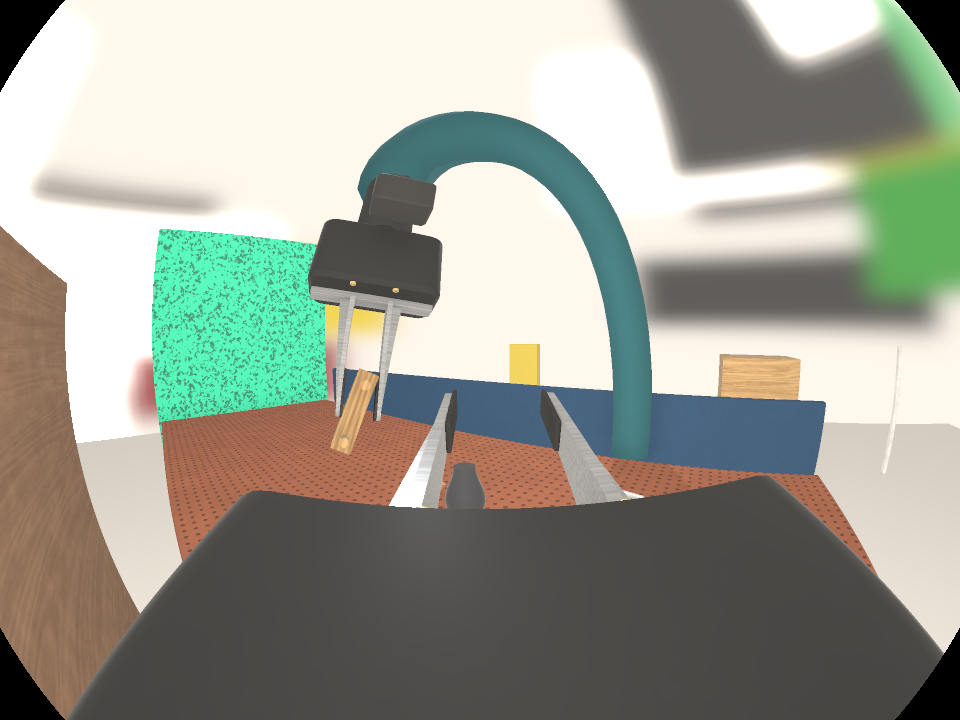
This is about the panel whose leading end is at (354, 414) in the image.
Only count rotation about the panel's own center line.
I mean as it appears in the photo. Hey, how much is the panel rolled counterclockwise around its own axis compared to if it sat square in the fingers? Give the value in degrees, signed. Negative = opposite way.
-15

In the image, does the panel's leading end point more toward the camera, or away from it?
Toward

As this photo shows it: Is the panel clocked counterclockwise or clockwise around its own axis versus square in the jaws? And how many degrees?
Clockwise, 15°
